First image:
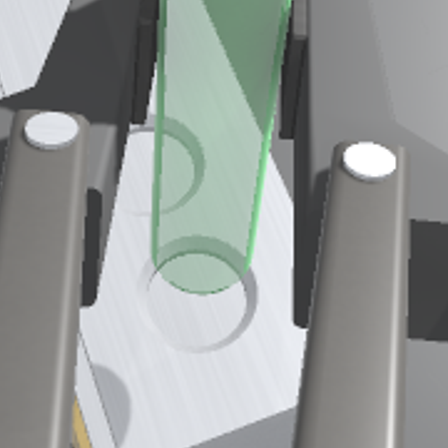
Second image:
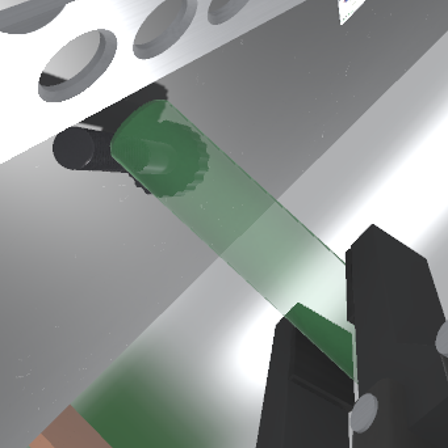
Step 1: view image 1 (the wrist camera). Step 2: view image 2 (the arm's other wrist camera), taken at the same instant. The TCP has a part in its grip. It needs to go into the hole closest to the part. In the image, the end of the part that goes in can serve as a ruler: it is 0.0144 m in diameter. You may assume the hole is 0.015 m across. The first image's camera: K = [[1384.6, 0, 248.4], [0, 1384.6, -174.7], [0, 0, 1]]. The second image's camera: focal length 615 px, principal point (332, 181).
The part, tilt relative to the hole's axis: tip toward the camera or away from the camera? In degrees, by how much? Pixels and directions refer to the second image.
Toward, 1°
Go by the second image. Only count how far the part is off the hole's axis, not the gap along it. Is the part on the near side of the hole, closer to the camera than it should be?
Yes
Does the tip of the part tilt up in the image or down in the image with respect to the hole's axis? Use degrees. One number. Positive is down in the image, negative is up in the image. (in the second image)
1
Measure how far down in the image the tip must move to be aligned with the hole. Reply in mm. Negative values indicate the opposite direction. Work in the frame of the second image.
0
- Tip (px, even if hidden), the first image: (201, 248)
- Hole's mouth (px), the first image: (197, 292)
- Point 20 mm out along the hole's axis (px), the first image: (203, 231)
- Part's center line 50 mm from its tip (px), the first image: (221, 38)
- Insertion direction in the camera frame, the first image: [-0.07, 0.67, 0.74]
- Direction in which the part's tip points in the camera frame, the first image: [-0.07, 0.70, 0.72]
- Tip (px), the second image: (137, 125)
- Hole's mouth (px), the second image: (79, 66)
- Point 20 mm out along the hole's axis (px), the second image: (154, 138)
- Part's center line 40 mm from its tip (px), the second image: (297, 273)
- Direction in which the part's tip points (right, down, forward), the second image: [-0.74, -0.67, 0.05]
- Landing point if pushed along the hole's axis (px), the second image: (76, 67)
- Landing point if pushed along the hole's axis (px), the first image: (196, 297)
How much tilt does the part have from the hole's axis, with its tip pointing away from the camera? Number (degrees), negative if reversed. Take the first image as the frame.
-2
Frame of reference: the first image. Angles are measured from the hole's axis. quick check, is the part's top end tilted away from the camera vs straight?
yes
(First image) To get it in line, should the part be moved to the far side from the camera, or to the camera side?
To the far side from the camera, 1 mm.
